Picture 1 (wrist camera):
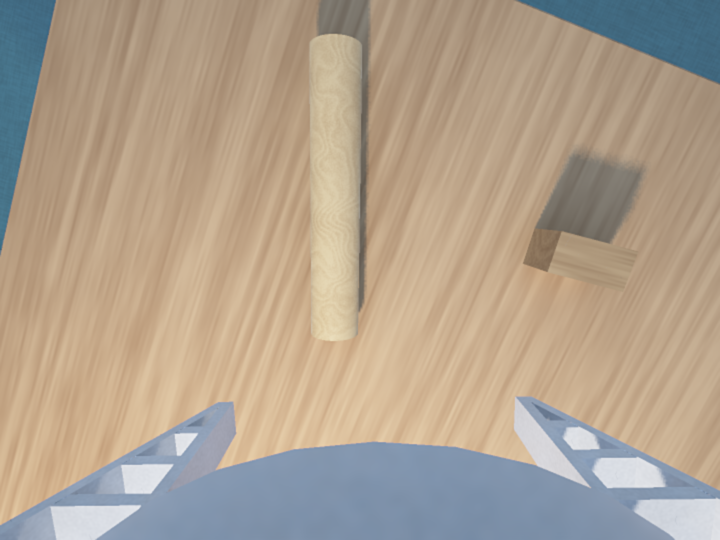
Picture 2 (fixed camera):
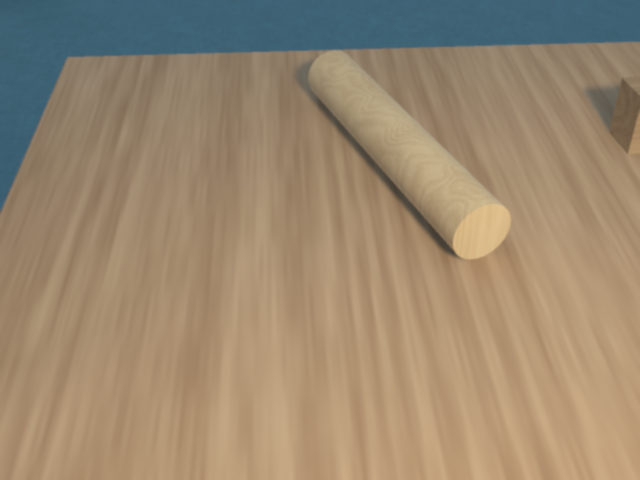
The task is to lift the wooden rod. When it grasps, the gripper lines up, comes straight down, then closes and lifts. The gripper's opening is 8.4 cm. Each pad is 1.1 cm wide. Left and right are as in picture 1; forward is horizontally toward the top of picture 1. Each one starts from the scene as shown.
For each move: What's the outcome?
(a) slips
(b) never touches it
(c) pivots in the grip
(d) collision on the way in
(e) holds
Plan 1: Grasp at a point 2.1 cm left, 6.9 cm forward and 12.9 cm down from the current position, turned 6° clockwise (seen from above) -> a
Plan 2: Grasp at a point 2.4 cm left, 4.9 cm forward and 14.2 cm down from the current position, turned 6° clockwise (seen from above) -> e
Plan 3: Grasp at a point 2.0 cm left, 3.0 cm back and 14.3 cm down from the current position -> b
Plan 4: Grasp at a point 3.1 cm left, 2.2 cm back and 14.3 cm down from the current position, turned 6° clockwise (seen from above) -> e
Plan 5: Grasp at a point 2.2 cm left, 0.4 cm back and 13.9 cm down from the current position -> e
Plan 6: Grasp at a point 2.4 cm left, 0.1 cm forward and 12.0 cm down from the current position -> b
